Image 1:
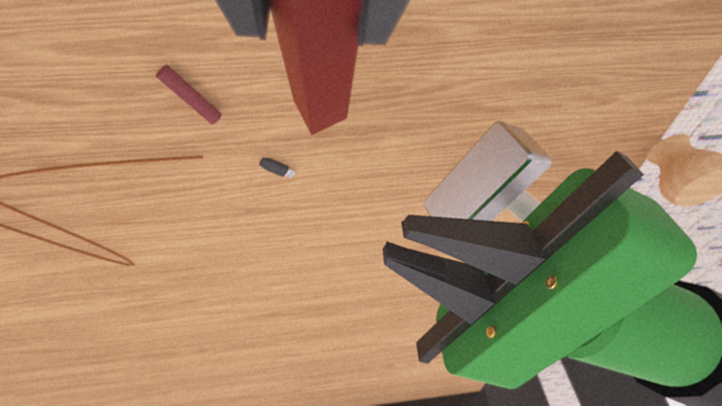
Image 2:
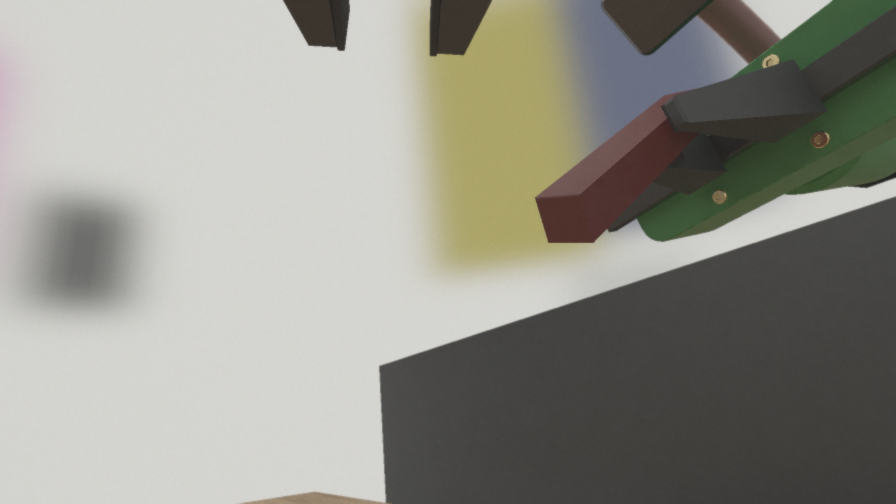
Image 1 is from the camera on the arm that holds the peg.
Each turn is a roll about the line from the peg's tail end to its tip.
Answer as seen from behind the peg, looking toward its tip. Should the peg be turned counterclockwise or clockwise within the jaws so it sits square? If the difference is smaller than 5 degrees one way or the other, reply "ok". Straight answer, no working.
Clockwise
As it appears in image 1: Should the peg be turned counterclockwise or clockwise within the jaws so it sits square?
Clockwise
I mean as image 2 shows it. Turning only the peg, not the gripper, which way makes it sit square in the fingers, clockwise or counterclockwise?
Counterclockwise
